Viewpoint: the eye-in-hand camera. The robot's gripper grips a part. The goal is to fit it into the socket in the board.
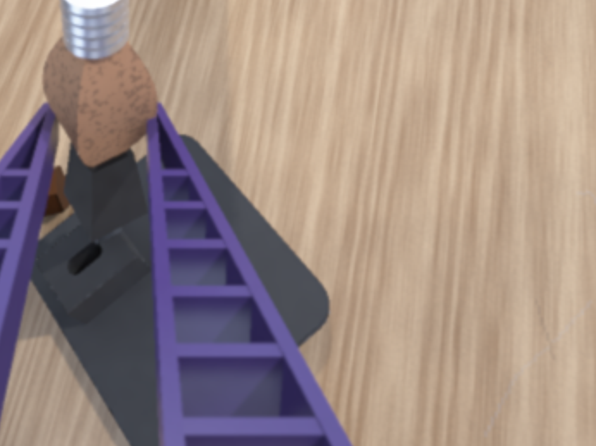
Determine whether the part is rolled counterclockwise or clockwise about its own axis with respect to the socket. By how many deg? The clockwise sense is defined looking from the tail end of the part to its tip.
Clockwise, 5°
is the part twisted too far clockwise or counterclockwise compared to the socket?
clockwise
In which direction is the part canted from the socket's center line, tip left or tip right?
Left
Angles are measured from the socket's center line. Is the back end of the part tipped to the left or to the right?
right
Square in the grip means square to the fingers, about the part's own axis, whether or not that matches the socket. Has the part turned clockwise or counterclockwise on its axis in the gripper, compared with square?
Counterclockwise
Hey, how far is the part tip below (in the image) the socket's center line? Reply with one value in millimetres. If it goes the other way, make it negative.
-4.7
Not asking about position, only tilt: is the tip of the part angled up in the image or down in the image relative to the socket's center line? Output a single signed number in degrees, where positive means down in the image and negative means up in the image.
+11
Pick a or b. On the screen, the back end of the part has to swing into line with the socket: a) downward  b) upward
a
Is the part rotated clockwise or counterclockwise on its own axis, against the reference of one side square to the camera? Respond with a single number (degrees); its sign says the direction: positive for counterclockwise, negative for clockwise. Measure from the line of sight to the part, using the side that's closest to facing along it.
+25
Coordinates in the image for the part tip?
(106, 232)
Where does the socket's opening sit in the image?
(84, 258)
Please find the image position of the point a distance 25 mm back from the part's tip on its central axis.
(103, 172)
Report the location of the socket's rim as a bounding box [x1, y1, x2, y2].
[66, 241, 102, 275]
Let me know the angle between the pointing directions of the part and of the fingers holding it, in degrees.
60°
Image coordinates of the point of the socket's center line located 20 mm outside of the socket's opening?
(53, 234)
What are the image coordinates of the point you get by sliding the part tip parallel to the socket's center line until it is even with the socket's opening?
(110, 235)
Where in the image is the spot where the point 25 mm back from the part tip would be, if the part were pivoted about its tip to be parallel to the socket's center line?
(70, 197)
